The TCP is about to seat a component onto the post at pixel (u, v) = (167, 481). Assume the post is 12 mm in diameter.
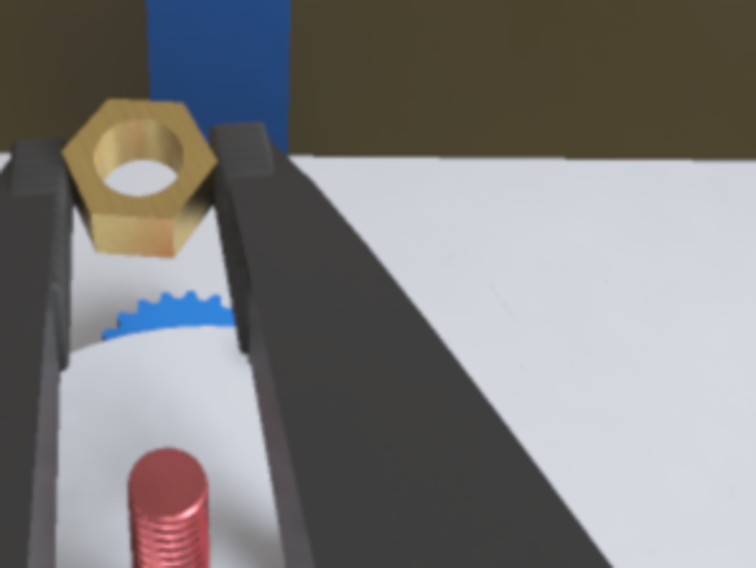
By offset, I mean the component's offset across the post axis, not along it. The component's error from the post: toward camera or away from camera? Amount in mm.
Away from camera, 19.2 mm.
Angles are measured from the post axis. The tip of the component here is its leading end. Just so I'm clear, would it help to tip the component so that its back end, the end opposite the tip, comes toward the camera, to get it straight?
No
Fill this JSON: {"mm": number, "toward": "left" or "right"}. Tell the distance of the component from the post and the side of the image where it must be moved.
{"mm": 1.9, "toward": "right"}
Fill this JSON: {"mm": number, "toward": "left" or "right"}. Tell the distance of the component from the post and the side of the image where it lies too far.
{"mm": 1.9, "toward": "left"}
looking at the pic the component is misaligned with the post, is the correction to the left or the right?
to the right
